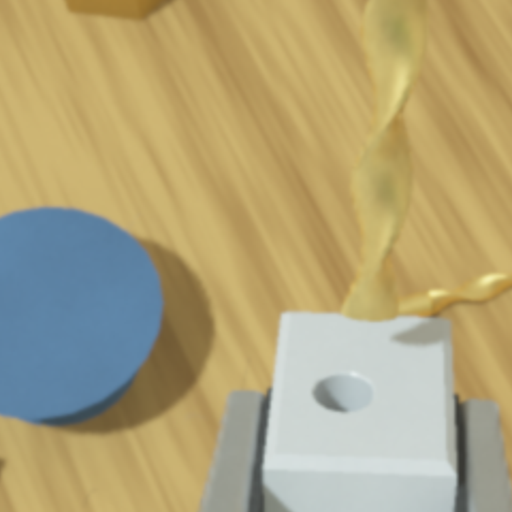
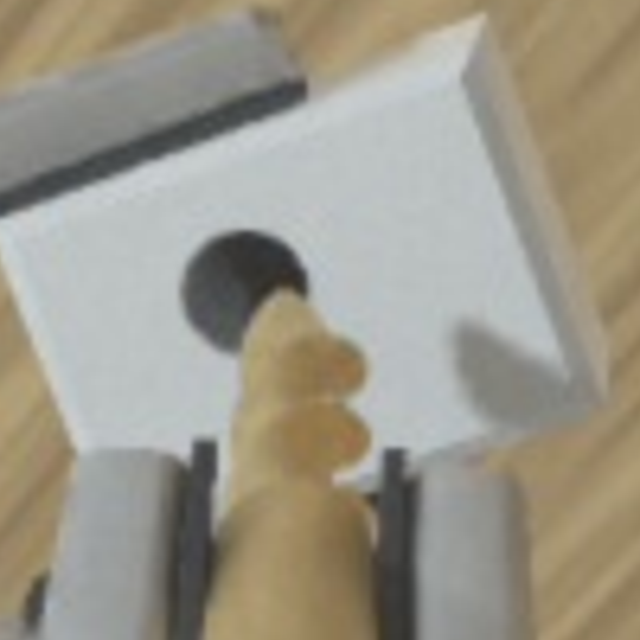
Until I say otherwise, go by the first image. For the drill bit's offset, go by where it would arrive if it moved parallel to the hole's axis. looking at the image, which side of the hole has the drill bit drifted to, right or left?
right

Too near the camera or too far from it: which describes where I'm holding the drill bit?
Too far from it.

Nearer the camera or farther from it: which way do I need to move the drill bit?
Nearer the camera.

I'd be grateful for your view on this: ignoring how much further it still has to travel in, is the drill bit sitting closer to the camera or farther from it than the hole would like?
farther

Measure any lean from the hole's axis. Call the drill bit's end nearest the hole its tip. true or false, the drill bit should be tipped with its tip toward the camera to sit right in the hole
false

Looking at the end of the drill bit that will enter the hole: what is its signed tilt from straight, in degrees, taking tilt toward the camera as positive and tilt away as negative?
3°

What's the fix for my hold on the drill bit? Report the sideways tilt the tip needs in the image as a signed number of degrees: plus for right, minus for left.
2°

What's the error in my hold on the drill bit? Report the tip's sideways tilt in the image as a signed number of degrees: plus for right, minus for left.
-2°
